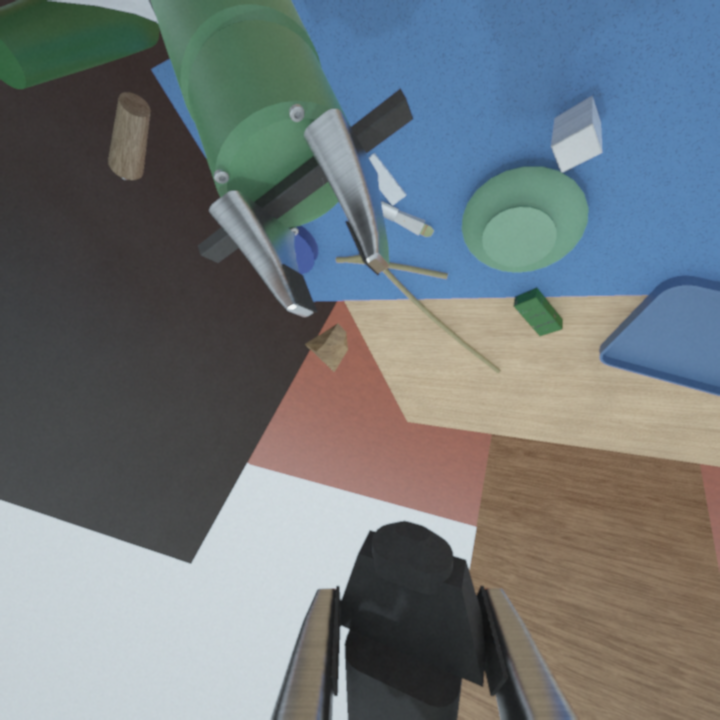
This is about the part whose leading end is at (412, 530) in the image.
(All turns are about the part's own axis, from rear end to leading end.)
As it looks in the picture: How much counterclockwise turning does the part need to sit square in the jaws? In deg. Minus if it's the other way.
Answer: +23
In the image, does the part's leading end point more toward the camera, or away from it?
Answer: Toward
